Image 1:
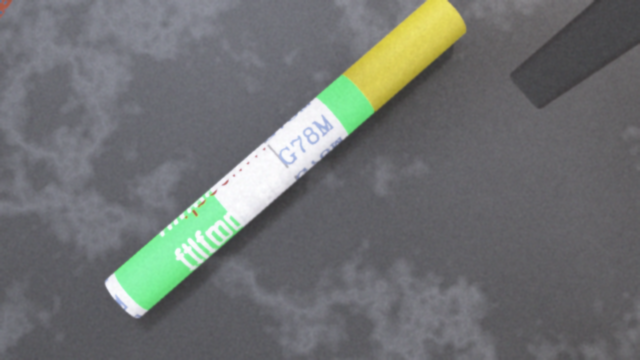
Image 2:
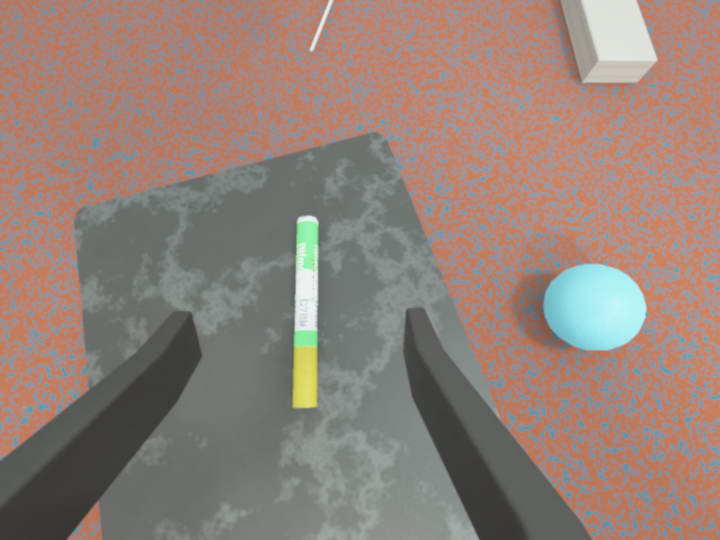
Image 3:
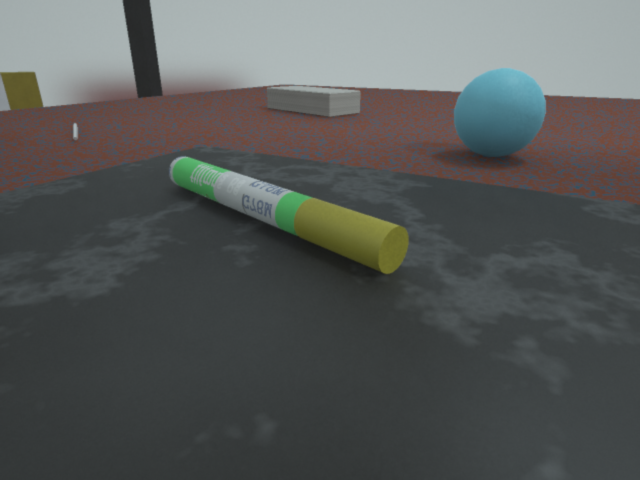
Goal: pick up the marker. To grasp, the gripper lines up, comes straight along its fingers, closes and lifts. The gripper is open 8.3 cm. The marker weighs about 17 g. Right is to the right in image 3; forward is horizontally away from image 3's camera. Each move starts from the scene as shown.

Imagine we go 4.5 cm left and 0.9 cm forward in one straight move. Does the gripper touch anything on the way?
No.

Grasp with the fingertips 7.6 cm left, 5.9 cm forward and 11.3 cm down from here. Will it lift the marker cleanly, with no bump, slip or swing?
Yes

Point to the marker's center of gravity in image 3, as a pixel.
[262, 201]

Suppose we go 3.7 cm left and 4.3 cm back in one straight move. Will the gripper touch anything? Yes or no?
No

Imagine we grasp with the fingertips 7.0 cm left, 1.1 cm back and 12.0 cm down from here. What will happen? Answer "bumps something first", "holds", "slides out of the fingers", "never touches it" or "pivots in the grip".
bumps something first

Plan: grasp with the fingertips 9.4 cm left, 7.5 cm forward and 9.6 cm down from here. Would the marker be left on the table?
Yes

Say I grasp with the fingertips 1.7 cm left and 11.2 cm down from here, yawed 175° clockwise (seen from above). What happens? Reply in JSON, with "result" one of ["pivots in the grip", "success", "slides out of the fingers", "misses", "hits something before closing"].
{"result": "success"}

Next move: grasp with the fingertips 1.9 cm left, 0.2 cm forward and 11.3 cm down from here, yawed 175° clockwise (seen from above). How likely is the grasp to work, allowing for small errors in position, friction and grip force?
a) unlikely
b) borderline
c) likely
c

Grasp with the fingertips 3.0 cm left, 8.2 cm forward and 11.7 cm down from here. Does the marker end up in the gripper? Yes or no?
No

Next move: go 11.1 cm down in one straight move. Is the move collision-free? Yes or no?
Yes

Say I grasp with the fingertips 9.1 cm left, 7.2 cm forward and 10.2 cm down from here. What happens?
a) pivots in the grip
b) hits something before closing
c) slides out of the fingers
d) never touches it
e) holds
d

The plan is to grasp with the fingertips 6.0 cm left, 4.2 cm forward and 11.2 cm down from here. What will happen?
It's held firmly, and lifts cleanly.

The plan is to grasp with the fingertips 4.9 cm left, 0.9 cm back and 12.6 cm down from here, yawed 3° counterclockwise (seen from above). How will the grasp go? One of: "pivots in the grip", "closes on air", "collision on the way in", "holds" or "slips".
collision on the way in
